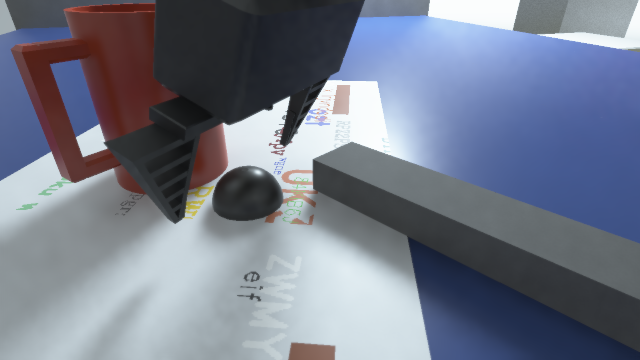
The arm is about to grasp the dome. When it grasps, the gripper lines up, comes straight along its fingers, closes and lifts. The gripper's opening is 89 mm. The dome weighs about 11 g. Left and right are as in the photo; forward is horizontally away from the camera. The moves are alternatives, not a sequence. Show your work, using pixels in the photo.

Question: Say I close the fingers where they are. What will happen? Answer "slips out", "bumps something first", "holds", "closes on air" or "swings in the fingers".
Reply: Open fingertips: [181, 214] and [281, 145]
Their height above the table: 17 mm
Way in: clear.
The fingers overlap it by 4 mm from their tips.
They meet a corner or a slope.
That's too steep for friction to hold.
Answer: slips out

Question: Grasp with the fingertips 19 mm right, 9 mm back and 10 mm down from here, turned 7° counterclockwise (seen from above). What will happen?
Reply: Open fingertips: [228, 246] and [302, 163]
Their height above the table: 7 mm
Way in: clear.
The fingers overlap it by 4 mm from their tips.
They only catch its edge, so the first finger pushes it aside.
Answer: A finger catches its edge, and pushes it aside.
